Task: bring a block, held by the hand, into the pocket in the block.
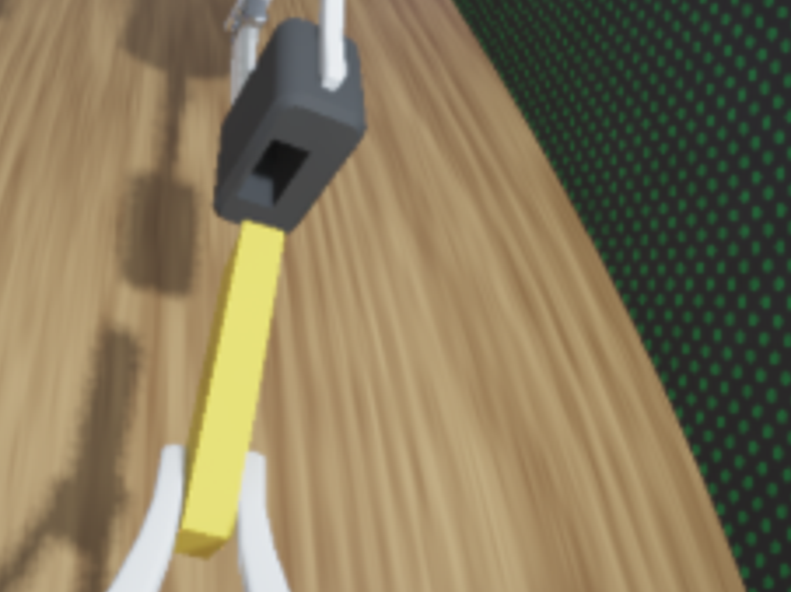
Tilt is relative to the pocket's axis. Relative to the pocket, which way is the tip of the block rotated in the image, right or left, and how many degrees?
Right, 6 degrees
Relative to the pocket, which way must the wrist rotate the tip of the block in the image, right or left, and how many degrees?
Left, 6 degrees
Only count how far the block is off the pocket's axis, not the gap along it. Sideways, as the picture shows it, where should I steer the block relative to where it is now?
Further right
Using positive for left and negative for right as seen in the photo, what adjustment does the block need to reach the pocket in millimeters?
-4.3 mm
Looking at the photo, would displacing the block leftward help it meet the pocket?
No
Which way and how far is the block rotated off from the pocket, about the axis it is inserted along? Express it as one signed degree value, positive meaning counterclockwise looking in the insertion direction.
+9°
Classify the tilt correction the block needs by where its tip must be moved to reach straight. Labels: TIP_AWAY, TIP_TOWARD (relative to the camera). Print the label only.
TIP_AWAY
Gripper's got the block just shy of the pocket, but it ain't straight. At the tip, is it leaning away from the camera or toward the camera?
Toward
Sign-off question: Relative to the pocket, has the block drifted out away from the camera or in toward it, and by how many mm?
In toward the camera, 2.9 mm
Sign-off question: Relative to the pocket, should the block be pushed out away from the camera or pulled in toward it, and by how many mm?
Out away from the camera, 2.9 mm
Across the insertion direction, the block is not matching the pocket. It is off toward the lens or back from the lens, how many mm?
Toward the lens, 2.9 mm.
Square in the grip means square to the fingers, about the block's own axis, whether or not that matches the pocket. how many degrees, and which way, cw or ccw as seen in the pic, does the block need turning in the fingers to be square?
11° ccw
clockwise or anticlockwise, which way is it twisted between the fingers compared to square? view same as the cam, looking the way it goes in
clockwise
